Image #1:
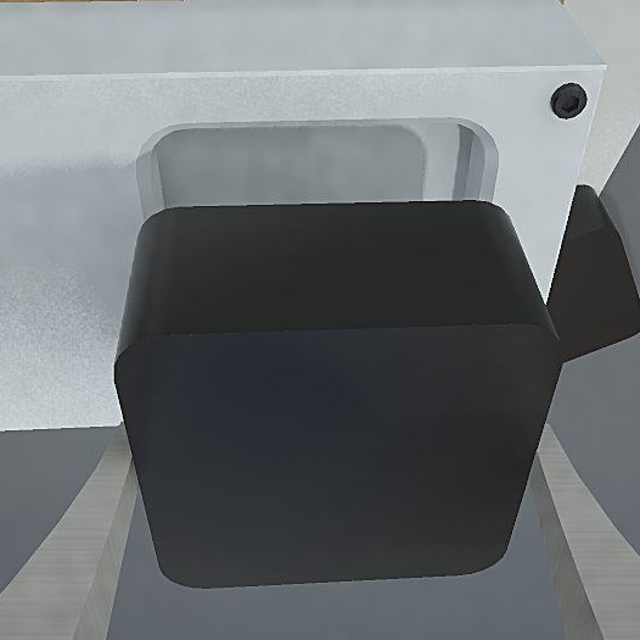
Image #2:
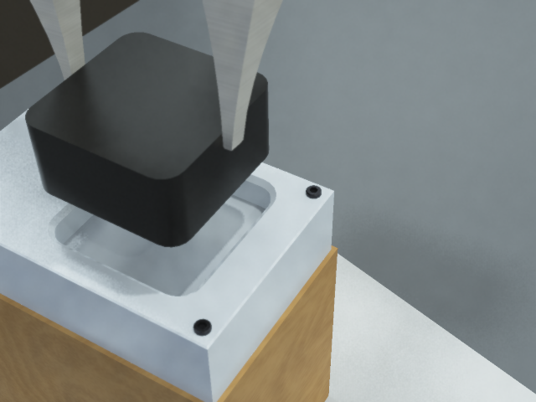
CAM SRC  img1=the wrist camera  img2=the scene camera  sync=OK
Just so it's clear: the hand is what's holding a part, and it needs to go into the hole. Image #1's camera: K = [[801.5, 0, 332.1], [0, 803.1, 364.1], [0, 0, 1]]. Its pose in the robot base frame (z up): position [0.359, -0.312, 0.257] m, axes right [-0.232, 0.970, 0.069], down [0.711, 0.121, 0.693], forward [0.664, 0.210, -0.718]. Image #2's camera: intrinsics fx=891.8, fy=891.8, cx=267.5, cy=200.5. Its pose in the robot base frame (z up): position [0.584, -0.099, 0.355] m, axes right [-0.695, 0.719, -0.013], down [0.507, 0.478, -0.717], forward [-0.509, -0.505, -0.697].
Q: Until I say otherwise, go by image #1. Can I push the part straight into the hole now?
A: Yes. It's lined up and straight, so push it straight in.
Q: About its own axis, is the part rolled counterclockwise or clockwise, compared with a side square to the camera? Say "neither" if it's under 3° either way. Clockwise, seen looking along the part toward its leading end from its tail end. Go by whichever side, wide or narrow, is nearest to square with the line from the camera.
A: Clockwise
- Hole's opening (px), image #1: (319, 272)
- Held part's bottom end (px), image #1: (326, 347)
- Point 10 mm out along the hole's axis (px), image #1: (322, 305)
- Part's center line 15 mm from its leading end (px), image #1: (332, 410)
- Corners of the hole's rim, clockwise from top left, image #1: (141, 135), (493, 127), (453, 375), (183, 386)
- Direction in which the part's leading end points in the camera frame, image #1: [-0.07, -0.69, 0.72]
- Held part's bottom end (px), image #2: (157, 165)
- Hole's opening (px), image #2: (164, 210)
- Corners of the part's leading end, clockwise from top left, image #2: (32, 186), (141, 93), (277, 146), (177, 254)
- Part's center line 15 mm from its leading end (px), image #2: (153, 131)
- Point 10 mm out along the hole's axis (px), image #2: (161, 189)
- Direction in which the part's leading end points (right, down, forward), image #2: [0.01, 0.72, 0.70]
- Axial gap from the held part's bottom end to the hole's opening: 21 mm
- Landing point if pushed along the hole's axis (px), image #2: (163, 210)
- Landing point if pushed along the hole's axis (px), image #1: (319, 273)
